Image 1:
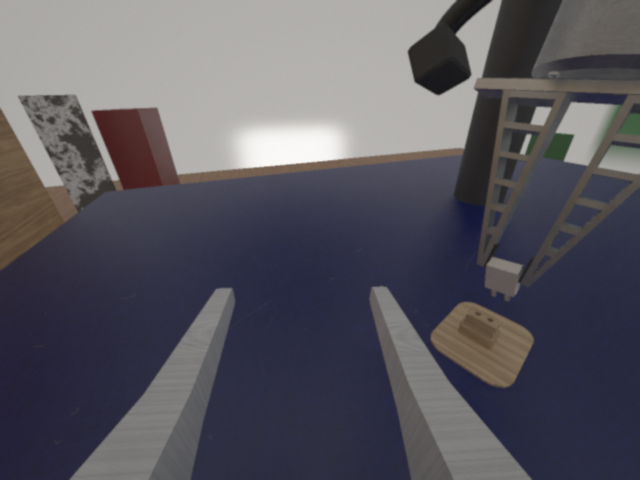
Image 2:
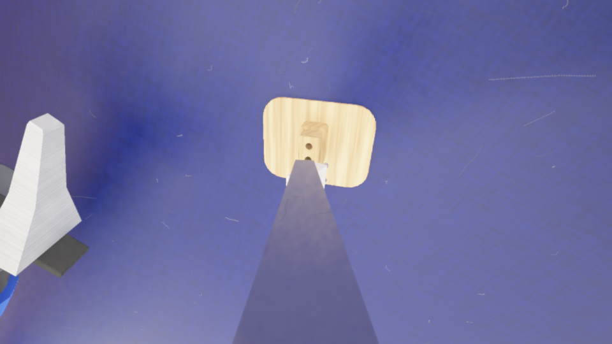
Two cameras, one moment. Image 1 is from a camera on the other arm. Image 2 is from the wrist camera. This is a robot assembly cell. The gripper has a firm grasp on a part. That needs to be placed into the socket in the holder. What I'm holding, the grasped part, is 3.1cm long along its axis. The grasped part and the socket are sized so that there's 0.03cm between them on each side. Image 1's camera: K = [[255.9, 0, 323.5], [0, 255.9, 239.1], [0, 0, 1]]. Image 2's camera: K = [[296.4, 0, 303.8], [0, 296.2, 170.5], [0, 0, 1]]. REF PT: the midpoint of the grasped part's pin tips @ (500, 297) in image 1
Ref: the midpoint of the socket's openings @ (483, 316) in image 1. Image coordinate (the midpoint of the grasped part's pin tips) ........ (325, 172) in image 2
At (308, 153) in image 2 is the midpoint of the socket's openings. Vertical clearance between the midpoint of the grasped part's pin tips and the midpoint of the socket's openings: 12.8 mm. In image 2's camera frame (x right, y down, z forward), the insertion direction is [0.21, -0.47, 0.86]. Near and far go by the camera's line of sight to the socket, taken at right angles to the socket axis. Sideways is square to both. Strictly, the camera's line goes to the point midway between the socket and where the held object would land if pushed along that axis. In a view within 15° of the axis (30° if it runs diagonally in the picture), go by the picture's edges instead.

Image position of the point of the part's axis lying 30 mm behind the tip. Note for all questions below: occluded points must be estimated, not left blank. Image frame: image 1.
(504, 265)

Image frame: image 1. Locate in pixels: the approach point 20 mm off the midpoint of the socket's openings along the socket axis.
(492, 294)

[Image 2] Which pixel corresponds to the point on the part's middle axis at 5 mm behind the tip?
(320, 176)

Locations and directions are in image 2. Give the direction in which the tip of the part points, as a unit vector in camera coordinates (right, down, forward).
[0.47, -0.32, 0.82]

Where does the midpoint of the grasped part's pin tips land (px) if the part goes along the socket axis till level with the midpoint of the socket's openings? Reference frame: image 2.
(328, 161)

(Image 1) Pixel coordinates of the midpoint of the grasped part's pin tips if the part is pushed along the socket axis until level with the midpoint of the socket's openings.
(494, 310)

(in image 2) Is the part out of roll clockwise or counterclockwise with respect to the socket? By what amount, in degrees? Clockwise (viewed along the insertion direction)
0°

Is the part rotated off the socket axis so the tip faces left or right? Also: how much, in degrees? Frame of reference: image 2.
Right, 17°

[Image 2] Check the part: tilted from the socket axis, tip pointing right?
Yes
